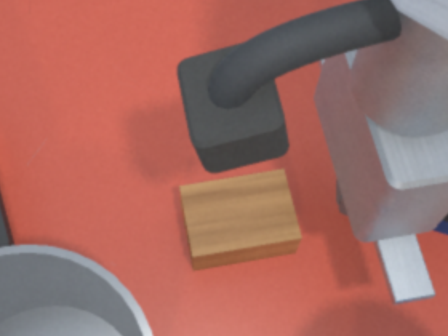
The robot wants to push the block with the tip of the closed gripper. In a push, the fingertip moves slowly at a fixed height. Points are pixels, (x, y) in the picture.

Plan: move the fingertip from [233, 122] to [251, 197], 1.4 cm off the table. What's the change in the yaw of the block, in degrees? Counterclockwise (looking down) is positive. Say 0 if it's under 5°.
-13
